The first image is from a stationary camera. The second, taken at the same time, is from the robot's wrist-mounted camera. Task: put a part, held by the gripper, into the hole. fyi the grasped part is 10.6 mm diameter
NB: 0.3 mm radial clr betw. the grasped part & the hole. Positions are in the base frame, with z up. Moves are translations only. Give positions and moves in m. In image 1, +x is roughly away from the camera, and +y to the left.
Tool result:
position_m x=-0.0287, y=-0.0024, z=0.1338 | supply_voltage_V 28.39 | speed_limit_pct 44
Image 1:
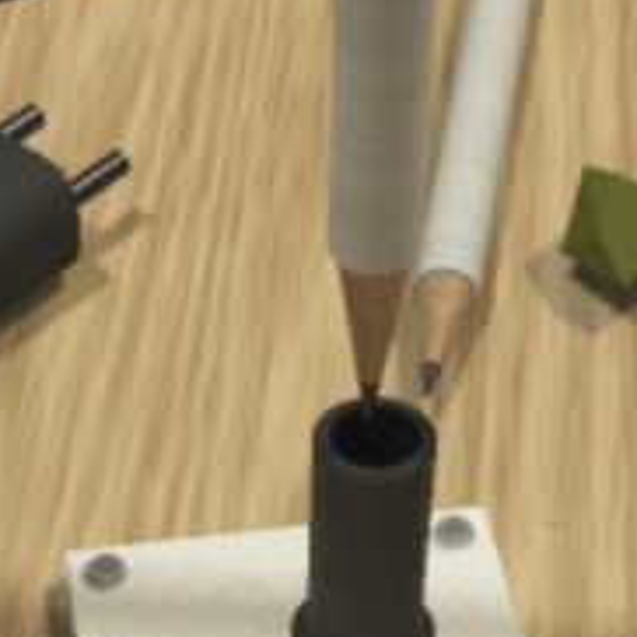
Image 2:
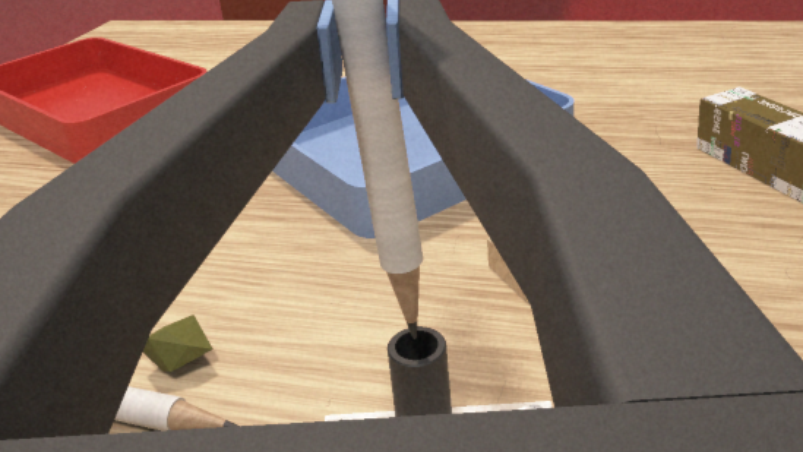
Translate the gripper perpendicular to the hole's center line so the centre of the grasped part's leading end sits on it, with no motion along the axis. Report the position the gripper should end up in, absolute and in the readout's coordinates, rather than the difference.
x=-0.0287, y=-0.0034, z=0.1338
